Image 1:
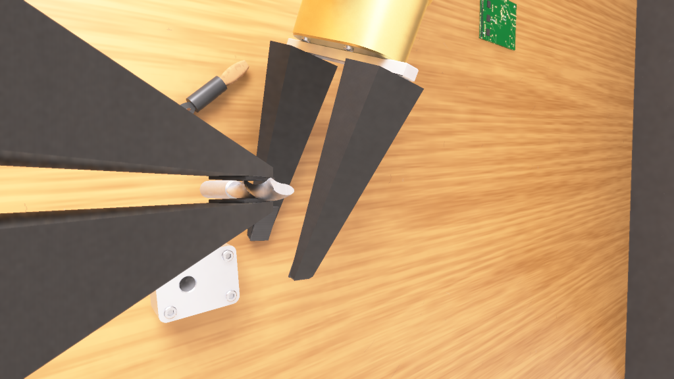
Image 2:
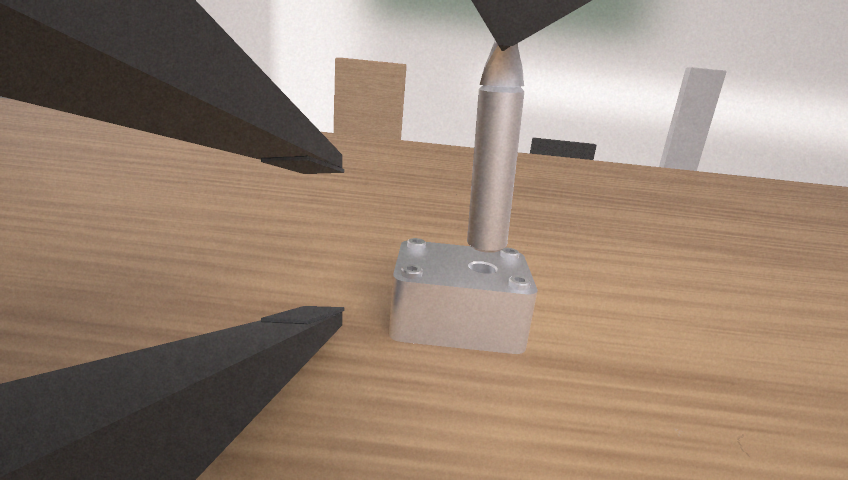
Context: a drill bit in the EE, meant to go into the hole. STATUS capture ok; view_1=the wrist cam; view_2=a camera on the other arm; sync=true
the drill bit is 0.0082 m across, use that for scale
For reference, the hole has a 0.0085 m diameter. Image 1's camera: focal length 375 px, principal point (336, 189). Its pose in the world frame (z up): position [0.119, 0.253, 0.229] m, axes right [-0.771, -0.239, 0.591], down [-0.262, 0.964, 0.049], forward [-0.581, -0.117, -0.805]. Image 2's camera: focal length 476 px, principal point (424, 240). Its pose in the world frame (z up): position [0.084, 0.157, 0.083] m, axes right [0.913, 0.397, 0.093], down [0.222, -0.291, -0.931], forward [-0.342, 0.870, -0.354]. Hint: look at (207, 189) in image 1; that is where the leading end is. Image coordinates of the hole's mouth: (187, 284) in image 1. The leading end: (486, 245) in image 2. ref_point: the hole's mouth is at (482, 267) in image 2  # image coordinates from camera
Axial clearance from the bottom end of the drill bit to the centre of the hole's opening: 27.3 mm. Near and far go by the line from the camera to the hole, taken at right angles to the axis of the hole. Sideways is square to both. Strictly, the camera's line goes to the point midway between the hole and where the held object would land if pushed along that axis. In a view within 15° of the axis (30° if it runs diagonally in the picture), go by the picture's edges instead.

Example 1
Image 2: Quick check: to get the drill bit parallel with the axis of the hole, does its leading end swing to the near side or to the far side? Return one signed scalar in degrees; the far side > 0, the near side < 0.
-3
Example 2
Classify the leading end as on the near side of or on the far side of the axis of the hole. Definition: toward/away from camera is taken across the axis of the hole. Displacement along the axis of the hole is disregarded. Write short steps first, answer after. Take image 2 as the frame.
Image 2: leading end at (486, 245), hole at (482, 267)
Image 1: leading end at (207, 189), hole at (187, 284)
Let g be the gap along the axis, d the offset away from image 2's camera, and s the offset to the right in image 2
s ≈ 0.1 mm
In image 2 it looks 4.4 mm out along the axis: 0.92 g + 0.39 d = 4.4
In image 1 it looks -36.1 mm across the axis (down is positive): 0.69 d + 0.73 s = -36.1
Solving: g = 27.0 mm, d = -52.4 mm
Final answer: Near side
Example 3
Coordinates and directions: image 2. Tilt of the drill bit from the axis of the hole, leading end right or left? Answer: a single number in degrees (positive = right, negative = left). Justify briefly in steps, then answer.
Leading end at (486, 245)
30 mm back along its center line: (501, 93)
If it were straight, that would be at (509, 93)
The difference has a component of 8.3 px left
At about 5.56 px/mm, that's 8.3 / 5.56 = 1.5 mm
Its tail end leans asin(1.5 / 30) = 3° that way, so its leading end points right
Final answer: 3
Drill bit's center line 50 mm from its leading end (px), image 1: (256, 189)
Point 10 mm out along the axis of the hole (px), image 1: (193, 289)
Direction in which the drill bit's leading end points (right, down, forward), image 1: [-0.63, 0.00, 0.77]
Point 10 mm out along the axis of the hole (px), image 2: (487, 238)
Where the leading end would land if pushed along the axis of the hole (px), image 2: (469, 358)
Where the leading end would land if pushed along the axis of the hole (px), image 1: (191, 186)
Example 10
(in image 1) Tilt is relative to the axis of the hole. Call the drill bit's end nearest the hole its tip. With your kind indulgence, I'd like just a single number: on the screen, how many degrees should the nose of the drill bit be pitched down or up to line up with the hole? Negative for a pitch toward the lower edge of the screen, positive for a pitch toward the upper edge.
+4°
